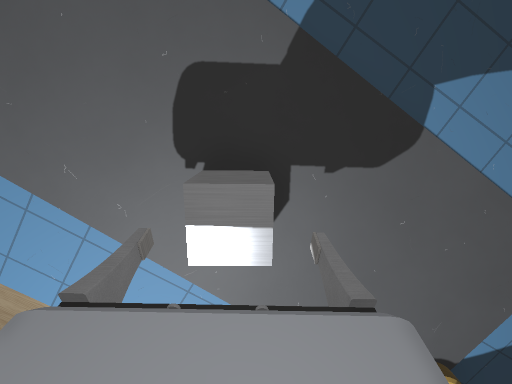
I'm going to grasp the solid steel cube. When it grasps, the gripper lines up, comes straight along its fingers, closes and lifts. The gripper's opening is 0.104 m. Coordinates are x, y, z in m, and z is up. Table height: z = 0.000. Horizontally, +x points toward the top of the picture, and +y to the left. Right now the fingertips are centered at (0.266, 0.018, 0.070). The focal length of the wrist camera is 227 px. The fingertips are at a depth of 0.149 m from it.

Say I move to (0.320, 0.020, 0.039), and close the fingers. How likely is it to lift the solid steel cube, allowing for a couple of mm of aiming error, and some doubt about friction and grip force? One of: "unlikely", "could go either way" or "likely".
unlikely
